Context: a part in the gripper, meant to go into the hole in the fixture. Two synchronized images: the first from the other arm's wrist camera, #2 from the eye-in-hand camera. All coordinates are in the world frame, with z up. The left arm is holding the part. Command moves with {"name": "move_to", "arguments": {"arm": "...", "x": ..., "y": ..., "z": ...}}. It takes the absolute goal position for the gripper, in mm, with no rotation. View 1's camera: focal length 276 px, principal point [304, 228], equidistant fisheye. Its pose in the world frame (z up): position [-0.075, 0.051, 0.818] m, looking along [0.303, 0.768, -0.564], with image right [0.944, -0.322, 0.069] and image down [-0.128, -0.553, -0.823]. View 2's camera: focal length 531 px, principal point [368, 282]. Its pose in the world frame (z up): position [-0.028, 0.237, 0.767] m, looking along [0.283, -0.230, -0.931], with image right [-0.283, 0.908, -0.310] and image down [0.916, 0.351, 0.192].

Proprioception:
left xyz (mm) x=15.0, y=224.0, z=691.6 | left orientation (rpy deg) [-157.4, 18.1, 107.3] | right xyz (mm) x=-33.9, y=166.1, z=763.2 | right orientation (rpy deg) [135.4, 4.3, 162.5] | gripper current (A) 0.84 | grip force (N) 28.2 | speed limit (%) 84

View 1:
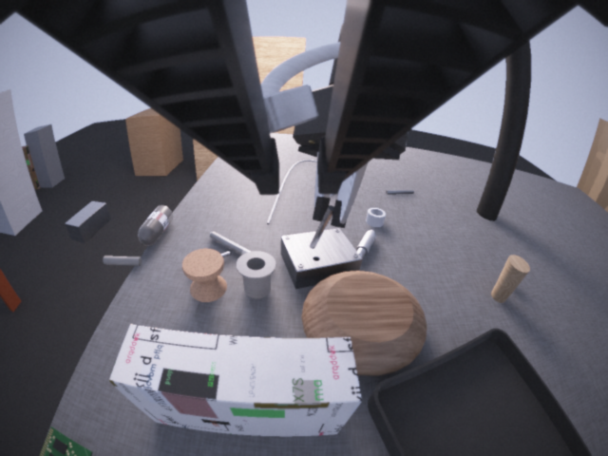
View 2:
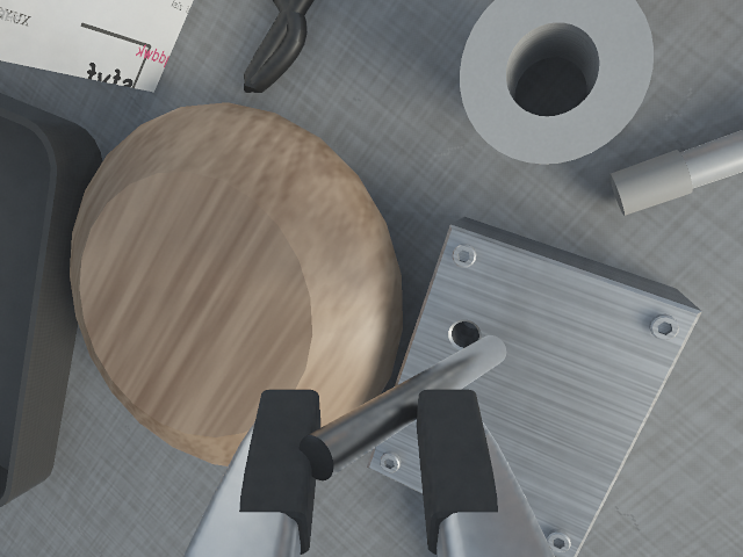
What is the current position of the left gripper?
x=15.0, y=224.0, z=691.6
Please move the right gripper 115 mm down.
{"name": "move_to", "arguments": {"arm": "right", "x": -33.9, "y": 166.1, "z": 648.2}}
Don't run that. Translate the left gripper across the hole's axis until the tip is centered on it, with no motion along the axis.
{"name": "move_to", "arguments": {"arm": "left", "x": 17.7, "y": 217.3, "z": 691.6}}
